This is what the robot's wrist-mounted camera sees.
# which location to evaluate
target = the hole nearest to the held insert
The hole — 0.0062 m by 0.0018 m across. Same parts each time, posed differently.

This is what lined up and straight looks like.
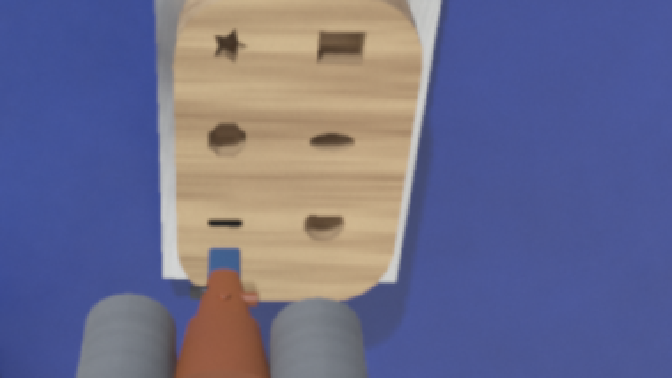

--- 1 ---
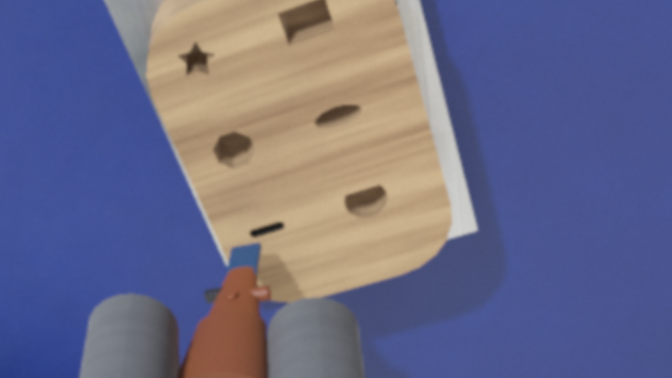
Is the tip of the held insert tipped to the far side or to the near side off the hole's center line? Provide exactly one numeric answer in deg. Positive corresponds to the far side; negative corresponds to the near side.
-2
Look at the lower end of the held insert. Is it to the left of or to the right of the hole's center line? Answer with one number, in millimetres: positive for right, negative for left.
-3.5
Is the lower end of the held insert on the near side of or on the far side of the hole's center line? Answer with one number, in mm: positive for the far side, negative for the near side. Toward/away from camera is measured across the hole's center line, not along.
1.3

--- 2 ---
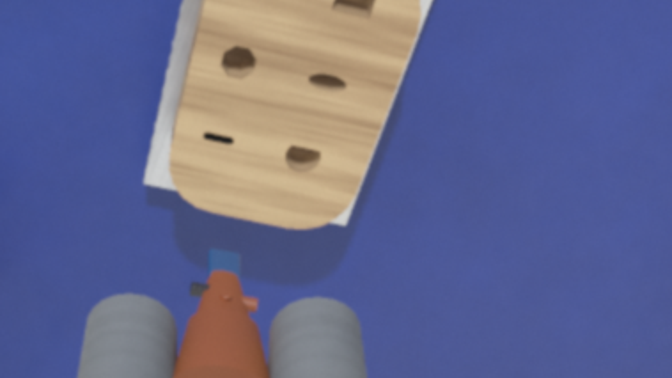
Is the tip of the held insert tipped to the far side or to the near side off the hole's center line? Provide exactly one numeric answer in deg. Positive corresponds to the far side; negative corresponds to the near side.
2
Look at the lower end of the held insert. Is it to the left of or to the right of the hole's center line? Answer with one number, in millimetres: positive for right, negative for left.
1.7
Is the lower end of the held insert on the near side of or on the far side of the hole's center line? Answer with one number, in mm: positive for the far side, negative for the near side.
0.5

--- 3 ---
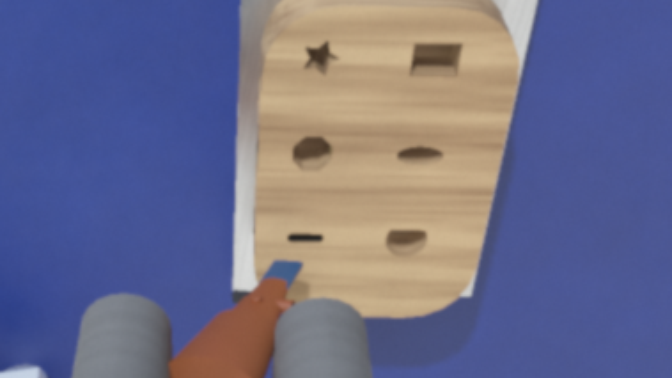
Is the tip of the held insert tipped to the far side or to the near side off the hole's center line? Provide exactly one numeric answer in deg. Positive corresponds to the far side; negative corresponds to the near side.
6
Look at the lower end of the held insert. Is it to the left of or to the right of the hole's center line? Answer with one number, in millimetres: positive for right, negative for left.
-3.1
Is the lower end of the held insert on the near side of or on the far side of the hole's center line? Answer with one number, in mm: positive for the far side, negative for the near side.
1.7
